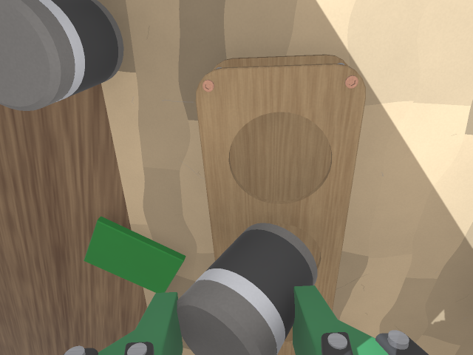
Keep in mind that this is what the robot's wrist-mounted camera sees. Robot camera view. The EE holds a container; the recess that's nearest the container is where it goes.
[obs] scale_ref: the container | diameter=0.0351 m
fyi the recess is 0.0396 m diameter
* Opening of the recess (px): x=277, y=256
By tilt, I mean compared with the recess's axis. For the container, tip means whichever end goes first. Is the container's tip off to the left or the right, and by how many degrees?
The right, 26°
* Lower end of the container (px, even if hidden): x=278, y=256
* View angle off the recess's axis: 44°
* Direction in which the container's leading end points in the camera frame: [0.55, -0.42, 0.72]
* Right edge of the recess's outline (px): x=320, y=259
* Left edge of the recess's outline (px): x=235, y=254
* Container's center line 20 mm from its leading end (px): x=254, y=289
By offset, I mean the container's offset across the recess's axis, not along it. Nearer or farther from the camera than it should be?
nearer
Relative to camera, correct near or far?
Far
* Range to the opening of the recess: 14.6 cm
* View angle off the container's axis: 49°
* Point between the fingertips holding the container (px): x=236, y=319
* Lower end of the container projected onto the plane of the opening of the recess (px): x=278, y=239
